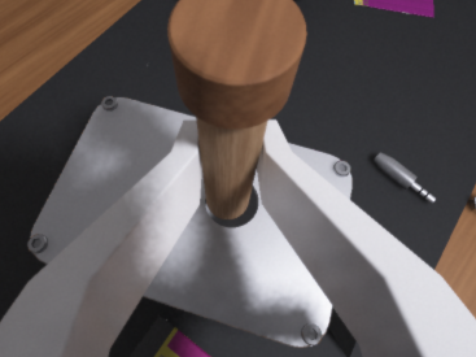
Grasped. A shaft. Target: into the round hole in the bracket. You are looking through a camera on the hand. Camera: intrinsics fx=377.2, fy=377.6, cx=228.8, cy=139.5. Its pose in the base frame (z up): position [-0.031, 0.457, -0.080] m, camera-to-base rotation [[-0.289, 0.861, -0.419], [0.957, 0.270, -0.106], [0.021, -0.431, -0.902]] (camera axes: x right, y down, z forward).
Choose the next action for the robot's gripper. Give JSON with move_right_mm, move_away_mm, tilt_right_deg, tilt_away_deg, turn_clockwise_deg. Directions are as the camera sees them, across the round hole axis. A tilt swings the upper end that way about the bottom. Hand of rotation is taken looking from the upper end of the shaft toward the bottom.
{"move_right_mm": 1.9, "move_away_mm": -0.8, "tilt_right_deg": 0, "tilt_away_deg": 0, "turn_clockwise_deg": 0}
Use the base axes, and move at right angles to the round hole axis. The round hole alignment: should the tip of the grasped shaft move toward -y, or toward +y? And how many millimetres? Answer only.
+y, 2 mm
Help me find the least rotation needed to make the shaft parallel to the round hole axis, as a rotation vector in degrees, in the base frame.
[0, 0, 0]
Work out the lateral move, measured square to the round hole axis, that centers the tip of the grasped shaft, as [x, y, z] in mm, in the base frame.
[0.4, 2.0, 0.0]
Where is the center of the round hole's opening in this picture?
x=232, y=200
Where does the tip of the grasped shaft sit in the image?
x=227, y=198
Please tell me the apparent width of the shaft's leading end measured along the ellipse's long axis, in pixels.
43 px
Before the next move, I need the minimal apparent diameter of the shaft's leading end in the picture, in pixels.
41 px
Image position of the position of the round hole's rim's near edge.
x=230, y=227
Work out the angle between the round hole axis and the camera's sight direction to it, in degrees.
16 degrees
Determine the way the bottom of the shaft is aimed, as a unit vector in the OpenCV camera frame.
[-0.02, 0.43, 0.90]
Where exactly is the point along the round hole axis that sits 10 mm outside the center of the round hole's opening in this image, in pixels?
x=232, y=193
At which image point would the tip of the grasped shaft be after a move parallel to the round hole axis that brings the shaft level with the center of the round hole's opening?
x=227, y=198
